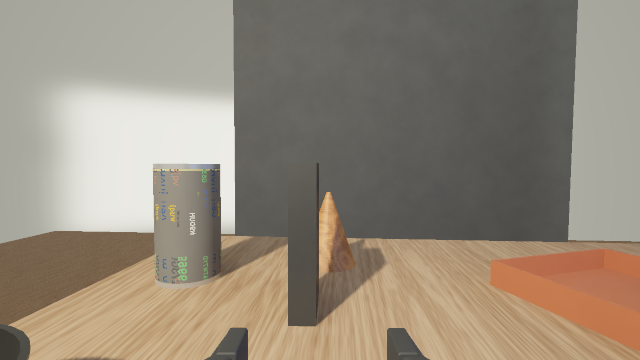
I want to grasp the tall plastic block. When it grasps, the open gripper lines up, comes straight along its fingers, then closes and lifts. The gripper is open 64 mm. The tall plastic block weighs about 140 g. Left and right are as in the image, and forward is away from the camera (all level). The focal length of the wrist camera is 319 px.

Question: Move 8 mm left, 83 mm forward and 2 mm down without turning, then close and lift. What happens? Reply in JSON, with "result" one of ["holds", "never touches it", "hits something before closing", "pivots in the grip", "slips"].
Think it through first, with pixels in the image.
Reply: Open fingertips: [262, 288] and [351, 288]
Their height above the table: 32 mm
Way in: clear.
Between the pads: nothing. They close 8 mm short of it.
Answer: {"result": "never touches it"}
